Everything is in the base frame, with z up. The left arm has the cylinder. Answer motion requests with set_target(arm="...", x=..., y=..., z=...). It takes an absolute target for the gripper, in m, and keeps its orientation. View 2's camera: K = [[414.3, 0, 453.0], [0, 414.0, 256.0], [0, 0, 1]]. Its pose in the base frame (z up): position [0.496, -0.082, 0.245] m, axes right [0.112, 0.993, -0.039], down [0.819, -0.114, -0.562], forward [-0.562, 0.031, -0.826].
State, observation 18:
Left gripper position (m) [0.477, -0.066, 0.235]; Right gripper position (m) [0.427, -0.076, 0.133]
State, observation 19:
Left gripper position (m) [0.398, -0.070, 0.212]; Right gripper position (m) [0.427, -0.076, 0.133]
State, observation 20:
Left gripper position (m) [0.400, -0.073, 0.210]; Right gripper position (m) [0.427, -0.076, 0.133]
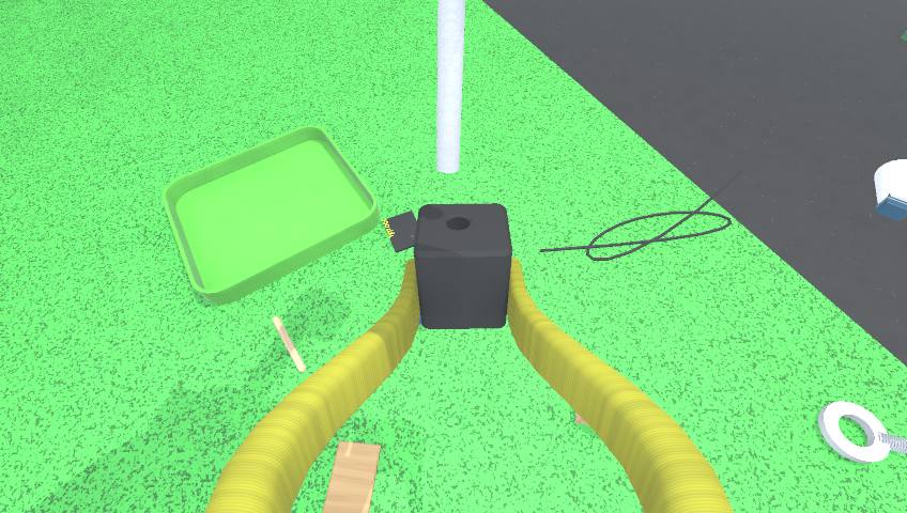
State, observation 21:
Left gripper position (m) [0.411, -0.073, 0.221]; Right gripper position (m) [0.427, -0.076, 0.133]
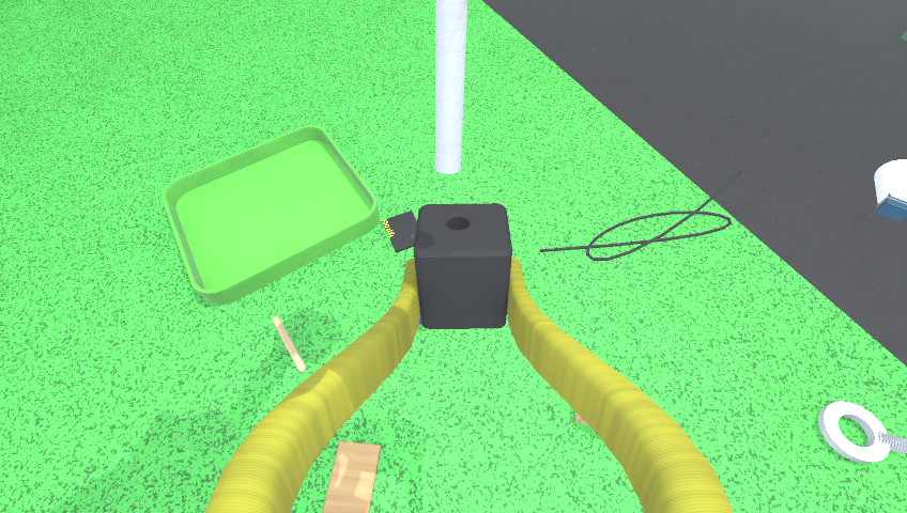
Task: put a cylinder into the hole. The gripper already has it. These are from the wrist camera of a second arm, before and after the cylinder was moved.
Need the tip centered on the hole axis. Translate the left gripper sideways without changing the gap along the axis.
set_target(arm="left", x=0.402, y=-0.070, z=0.218)
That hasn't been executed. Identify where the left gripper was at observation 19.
[0.398, -0.070, 0.212]
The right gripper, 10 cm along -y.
set_target(arm="right", x=0.427, y=-0.176, z=0.133)
